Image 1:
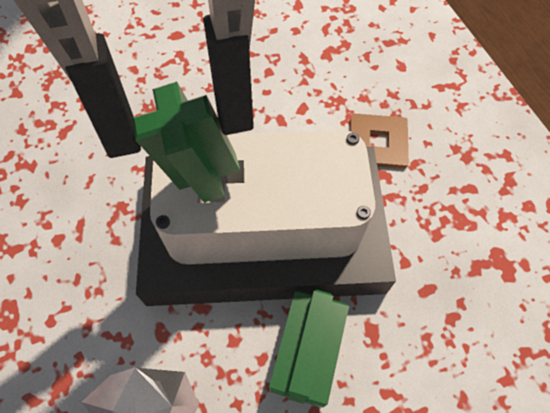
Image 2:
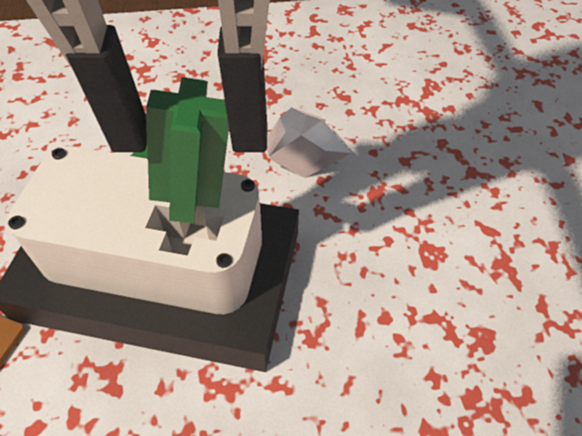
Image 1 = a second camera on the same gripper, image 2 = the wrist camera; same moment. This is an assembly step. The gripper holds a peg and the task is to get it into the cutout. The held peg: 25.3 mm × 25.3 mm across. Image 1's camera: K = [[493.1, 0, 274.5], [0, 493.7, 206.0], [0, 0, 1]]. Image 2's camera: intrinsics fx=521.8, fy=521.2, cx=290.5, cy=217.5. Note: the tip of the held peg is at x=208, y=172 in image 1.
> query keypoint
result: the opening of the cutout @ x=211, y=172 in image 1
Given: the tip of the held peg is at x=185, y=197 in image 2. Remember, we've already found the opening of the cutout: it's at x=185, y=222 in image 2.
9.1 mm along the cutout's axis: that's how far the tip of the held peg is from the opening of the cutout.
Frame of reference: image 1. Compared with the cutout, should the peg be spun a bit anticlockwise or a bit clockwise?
clockwise
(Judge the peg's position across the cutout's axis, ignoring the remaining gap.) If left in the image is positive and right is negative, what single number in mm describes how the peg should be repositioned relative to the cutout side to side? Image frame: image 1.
-1.0 mm
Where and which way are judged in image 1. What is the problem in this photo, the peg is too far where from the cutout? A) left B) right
A
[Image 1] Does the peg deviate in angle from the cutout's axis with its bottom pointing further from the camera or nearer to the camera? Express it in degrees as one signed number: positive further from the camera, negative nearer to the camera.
4.2
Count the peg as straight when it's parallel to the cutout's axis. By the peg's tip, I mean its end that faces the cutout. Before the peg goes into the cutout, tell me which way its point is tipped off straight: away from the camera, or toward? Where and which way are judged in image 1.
Away
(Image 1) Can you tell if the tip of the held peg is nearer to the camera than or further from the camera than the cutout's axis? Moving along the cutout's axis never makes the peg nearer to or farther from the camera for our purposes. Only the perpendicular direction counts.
nearer
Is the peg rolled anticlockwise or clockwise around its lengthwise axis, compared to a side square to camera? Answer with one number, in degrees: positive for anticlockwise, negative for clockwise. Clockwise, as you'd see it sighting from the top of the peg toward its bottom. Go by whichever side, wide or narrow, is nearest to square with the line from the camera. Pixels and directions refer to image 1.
-18.6
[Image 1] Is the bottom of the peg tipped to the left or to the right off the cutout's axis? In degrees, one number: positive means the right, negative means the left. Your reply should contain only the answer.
9.8
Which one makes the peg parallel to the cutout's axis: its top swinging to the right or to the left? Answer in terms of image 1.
right
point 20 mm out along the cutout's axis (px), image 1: x=205, y=146
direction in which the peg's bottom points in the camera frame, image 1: [0.14, 0.33, 0.93]
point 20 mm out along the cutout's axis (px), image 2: x=176, y=189
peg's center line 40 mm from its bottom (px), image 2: x=189, y=114
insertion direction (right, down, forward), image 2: [-0.02, 0.58, 0.82]
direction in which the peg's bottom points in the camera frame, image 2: [-0.19, 0.62, 0.76]
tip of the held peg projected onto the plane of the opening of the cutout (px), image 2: x=189, y=211
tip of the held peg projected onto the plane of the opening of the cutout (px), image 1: x=211, y=183
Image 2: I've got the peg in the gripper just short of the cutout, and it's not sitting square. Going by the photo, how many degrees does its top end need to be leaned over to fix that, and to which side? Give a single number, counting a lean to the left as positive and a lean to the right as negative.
10.6°
